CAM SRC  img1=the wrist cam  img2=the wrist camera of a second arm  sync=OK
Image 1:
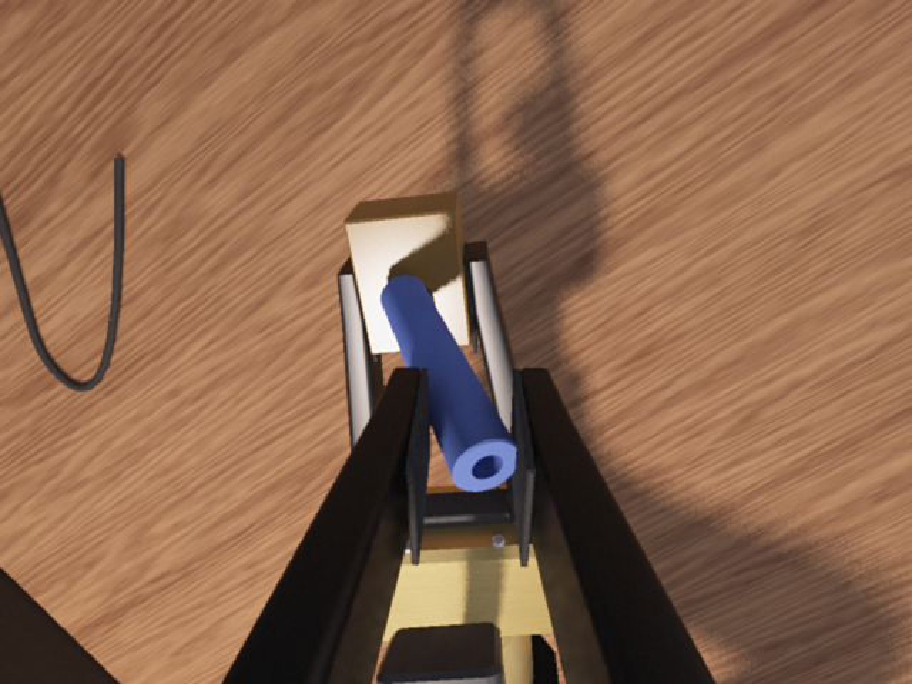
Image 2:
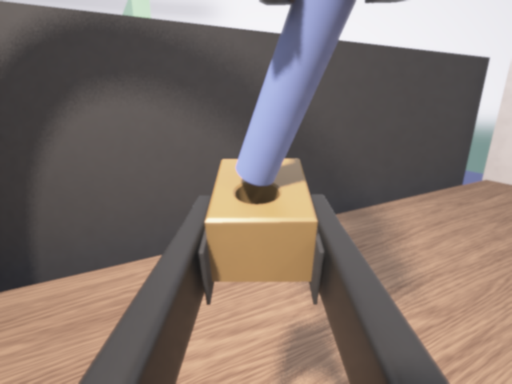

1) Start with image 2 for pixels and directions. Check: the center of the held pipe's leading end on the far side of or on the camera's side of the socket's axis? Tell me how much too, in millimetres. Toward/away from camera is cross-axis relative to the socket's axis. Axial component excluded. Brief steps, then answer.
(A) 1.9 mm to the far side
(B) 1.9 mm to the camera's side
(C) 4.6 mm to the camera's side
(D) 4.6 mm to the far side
Image 2: leading end at (255, 171), socket at (257, 191)
Image 1: leading end at (403, 296), socket at (409, 305)
Let g be the gap along the axis, d the offset away from image 2's camera, and s the offset to the right in image 2
s ≈ -0.4 mm
In image 2 it looks 6.3 mm out along the axis: 0.86 g + 0.5 d = 6.3
In image 1 it looks -1.8 mm out along the axis: 0.42 g - 0.84 d - 0.36 s = -1.8
Solving: g = 4.6 mm, d = 4.6 mm
So: D
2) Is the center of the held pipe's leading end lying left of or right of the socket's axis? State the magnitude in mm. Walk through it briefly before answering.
Leading end at (255, 171), socket at (257, 191)
Gap along the axis ≈ 4.6 mm
Pushed straight in, it lands at (255, 184)
Its miss has a component of 1.3 px left
Scale that way ≈ 3.1 px/mm
Offset = 1.3 / 3.1 = 0.4 mm
So: 0.4 mm left
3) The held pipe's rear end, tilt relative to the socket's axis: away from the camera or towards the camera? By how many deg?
10° towards
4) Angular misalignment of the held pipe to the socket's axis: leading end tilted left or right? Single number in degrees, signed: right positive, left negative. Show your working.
Leading end at (255, 171)
30 mm back along its center line: (290, 83)
If it were straight, that would be at (253, 72)
The difference has a component of 36.2 px right
At about 3.77 px/mm, that's 36.2 / 3.77 = 9.6 mm
Its rear end leans asin(9.6 / 30) = 19° that way, so its leading end points left
So: -19
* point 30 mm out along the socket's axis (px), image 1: (396, 355)
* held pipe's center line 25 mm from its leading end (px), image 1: (427, 346)
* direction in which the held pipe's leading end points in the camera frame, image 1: [-0.31, -0.55, 0.78]
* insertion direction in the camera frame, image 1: [0.03, -0.47, 0.88]
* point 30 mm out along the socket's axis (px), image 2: (255, 93)
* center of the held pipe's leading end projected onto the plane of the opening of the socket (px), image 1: (405, 290)
